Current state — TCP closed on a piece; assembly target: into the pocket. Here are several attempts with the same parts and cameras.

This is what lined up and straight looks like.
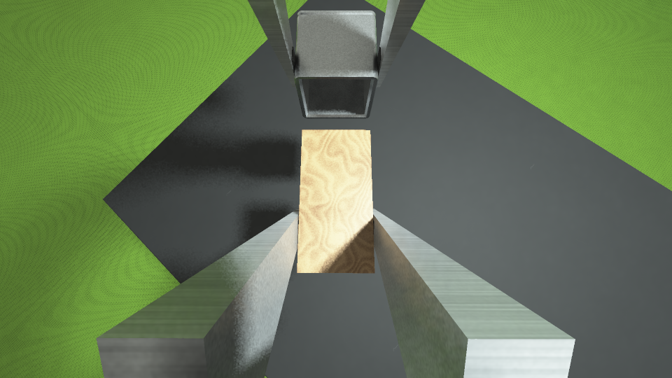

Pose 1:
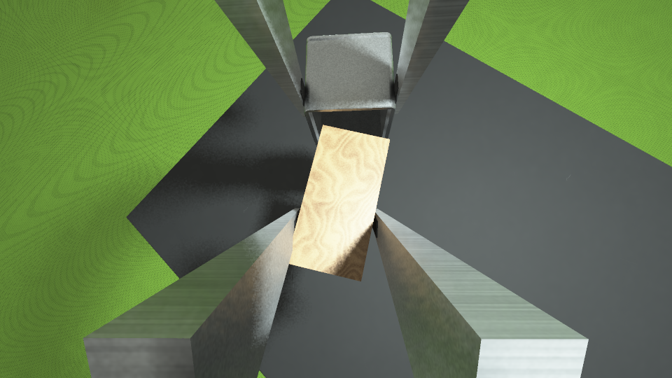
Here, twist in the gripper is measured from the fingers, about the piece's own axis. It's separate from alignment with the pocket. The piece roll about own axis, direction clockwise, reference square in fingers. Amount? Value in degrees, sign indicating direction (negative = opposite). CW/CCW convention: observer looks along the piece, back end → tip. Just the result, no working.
0

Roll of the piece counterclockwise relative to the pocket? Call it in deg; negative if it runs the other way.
-4
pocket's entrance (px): x=350, y=129

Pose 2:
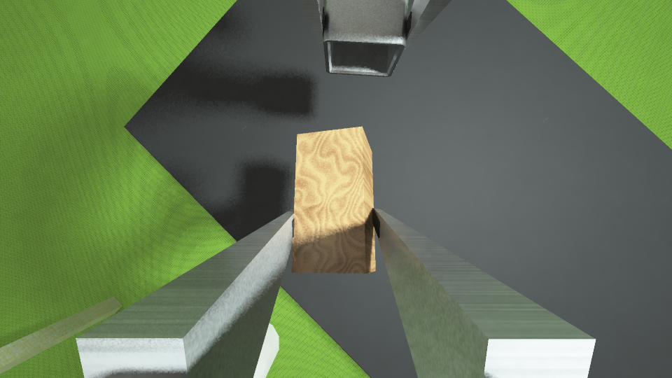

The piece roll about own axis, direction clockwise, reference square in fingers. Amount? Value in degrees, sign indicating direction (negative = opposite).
-15

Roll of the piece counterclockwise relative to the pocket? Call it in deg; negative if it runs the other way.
15
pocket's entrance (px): x=361, y=60

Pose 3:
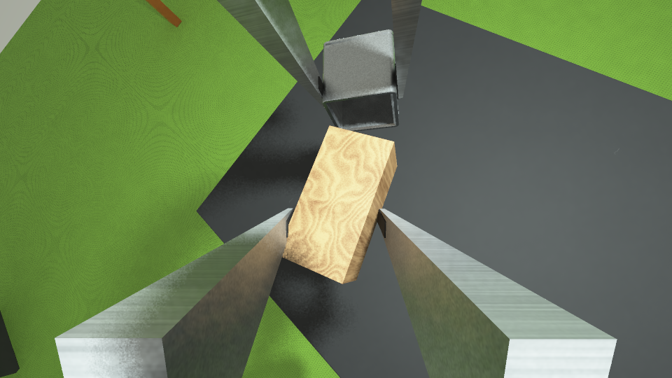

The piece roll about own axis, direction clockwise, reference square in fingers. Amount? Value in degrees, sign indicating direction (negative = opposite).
-15

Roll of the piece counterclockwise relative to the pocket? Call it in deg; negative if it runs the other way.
0
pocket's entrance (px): x=363, y=115

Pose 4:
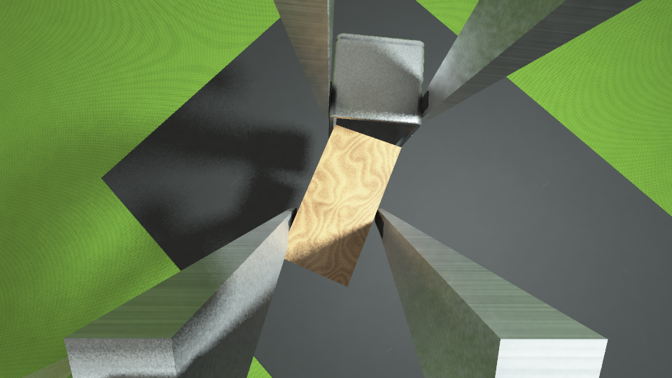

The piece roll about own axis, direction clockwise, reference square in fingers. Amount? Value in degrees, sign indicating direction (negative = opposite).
-6

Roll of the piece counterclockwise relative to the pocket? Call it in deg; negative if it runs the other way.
8
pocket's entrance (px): x=369, y=135

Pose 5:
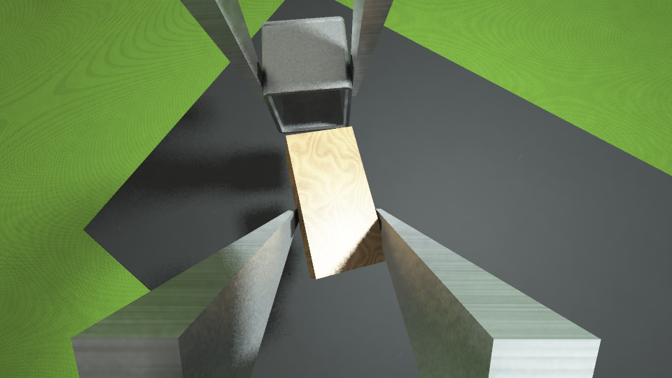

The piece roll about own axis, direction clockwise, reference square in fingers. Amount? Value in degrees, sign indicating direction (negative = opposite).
9

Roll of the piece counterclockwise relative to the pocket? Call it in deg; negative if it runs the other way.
-10
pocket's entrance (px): x=311, y=113

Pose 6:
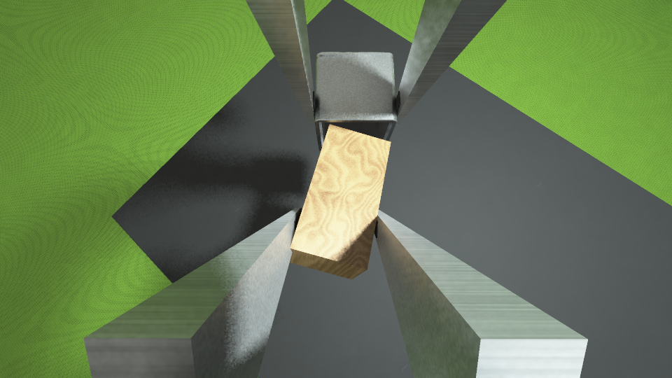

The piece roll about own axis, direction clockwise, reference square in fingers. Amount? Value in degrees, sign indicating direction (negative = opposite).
9

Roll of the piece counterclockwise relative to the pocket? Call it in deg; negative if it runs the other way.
-7
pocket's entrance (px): x=353, y=138

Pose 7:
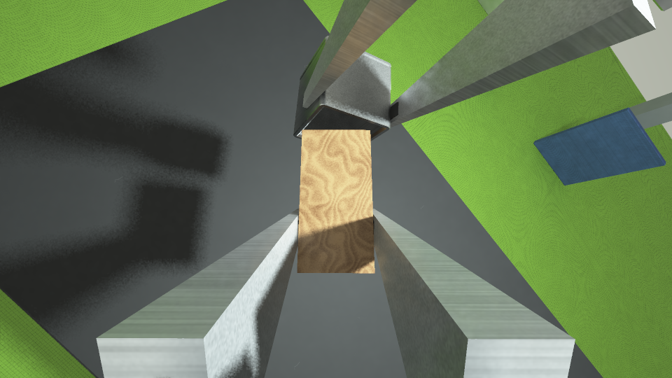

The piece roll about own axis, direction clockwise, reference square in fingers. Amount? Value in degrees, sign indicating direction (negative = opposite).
0

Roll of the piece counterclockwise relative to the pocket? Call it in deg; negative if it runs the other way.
27
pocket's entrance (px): x=339, y=132
